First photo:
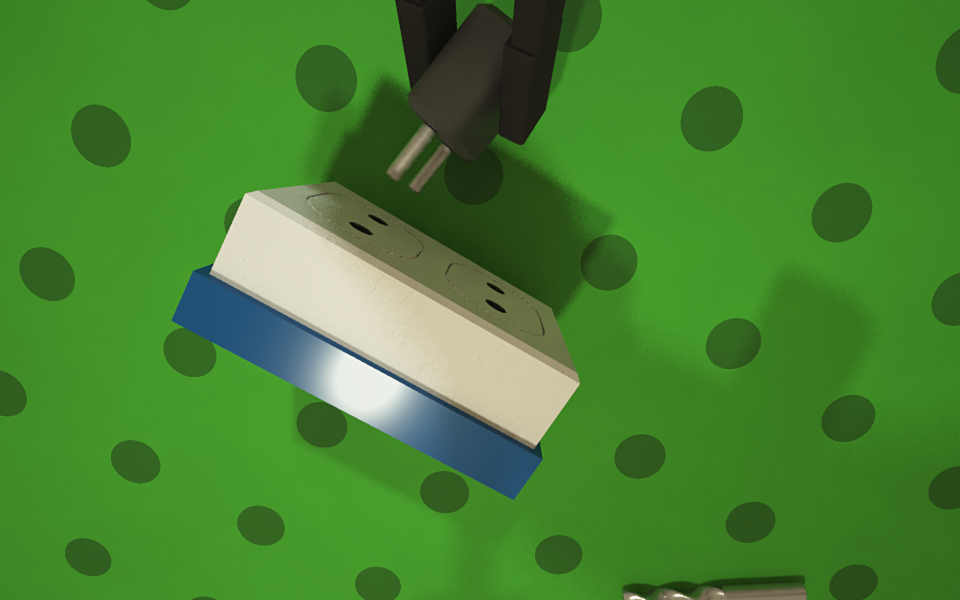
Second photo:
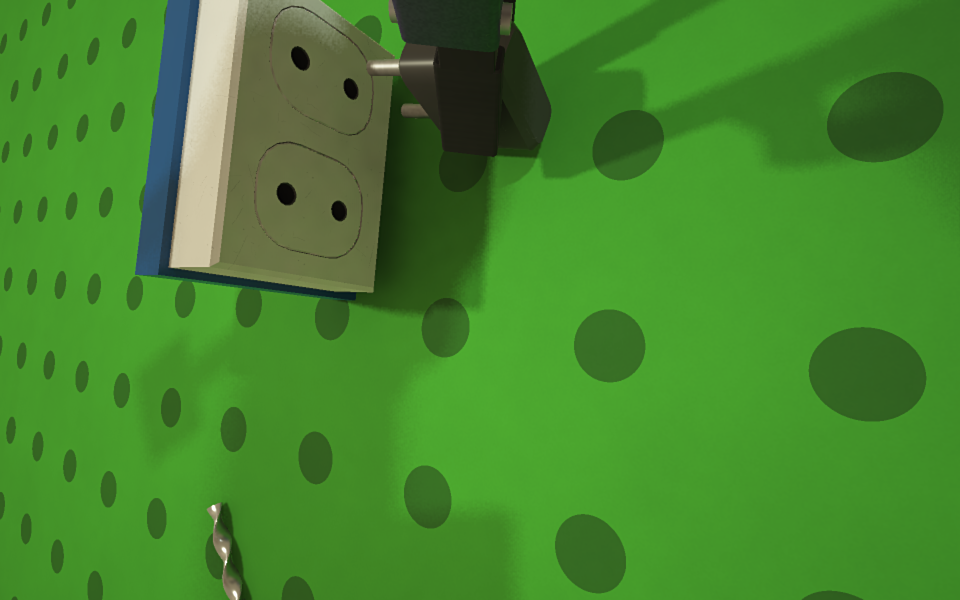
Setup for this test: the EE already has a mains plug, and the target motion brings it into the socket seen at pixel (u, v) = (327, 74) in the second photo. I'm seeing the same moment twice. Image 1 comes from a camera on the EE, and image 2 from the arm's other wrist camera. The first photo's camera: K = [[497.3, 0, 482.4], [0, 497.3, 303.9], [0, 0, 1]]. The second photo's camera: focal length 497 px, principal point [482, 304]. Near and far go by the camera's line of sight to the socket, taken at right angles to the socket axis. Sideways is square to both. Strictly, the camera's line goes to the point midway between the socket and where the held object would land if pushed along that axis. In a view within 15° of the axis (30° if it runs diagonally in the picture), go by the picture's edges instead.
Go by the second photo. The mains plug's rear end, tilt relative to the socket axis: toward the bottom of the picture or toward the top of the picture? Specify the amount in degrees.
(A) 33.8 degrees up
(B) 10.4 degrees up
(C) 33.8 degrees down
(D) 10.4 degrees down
D

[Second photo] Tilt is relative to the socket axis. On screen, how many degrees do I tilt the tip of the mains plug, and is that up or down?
10.4°, down

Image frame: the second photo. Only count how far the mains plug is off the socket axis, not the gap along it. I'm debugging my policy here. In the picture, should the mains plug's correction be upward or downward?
Upward

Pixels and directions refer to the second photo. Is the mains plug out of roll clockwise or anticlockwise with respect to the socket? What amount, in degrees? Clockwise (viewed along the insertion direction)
14.7 degrees clockwise

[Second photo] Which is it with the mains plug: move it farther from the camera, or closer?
Move it closer to the camera, 10.7 mm.

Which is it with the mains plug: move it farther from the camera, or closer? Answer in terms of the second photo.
Move it closer to the camera, 10.7 mm.
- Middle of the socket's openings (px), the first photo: [370, 224]
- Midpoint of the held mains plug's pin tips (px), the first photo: [402, 184]
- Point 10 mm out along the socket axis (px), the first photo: [387, 191]
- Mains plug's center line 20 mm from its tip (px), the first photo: [446, 128]
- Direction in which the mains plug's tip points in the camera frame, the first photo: [-0.64, 0.75, 0.14]
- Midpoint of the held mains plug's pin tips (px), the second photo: [388, 90]
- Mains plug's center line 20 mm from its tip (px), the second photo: [440, 90]
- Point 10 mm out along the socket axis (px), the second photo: [350, 67]
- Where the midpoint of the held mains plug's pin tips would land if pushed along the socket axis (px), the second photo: [361, 97]
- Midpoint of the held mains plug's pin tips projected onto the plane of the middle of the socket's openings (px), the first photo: [383, 219]

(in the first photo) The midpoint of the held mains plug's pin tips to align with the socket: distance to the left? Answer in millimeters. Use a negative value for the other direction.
+2.8

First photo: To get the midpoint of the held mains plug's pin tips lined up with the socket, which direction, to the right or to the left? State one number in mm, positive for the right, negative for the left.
-2.8
